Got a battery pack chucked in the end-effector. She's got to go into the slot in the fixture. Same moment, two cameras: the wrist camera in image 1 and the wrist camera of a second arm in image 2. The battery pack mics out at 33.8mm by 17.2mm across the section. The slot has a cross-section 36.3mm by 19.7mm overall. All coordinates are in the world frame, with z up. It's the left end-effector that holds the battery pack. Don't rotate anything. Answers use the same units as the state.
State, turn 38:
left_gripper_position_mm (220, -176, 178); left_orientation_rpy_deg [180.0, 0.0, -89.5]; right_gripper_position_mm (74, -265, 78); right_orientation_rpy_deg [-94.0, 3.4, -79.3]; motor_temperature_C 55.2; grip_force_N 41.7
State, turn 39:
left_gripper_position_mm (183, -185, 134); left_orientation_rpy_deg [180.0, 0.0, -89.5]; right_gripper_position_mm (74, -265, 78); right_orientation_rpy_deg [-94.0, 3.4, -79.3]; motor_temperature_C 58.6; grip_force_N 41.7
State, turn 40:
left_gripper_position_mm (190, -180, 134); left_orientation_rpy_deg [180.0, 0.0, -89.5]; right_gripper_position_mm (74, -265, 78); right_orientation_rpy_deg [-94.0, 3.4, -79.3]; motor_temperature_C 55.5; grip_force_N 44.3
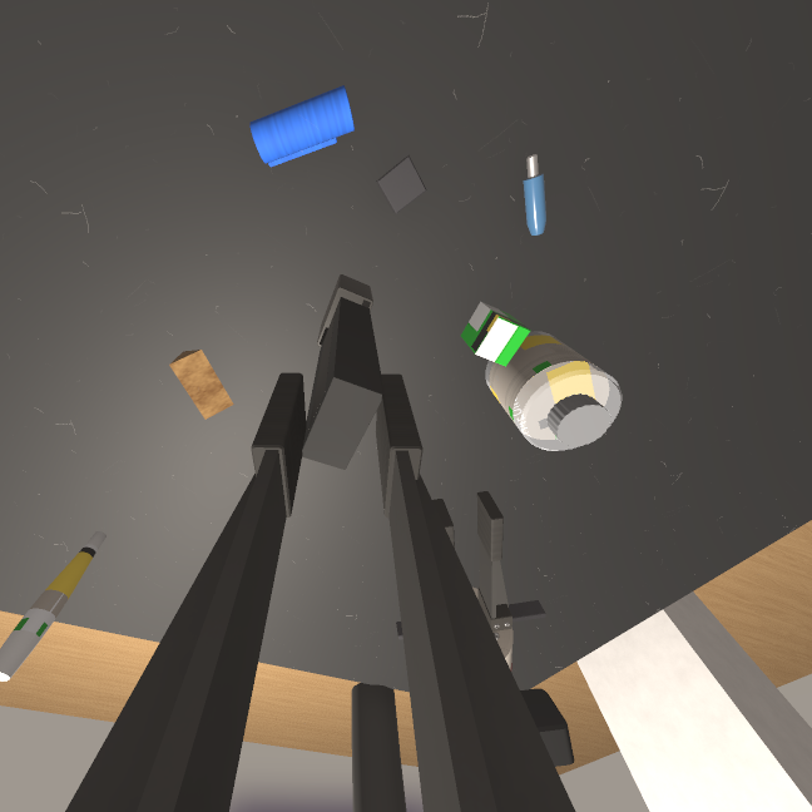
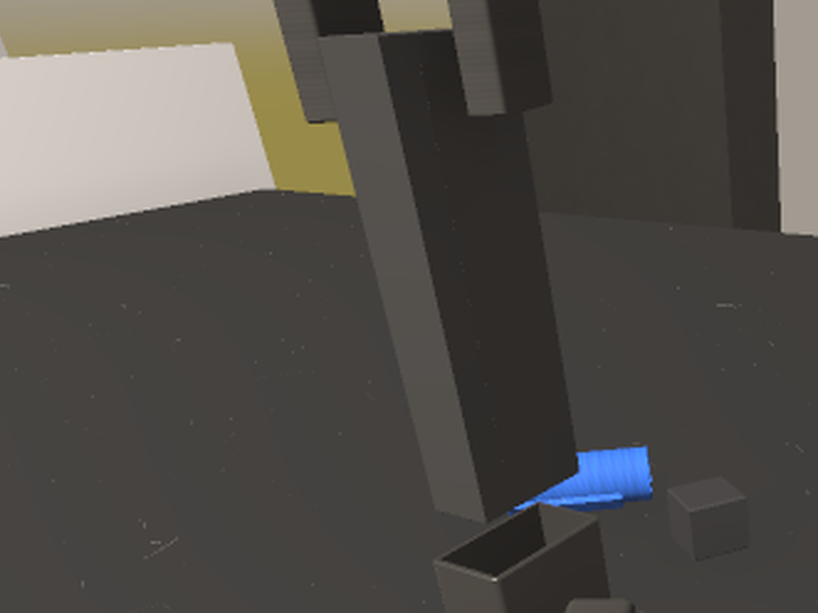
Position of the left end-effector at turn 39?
(183, -185, 134)
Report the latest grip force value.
44.3 N
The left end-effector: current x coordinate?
190
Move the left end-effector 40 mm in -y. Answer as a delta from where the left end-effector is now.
(0, -40, 0)
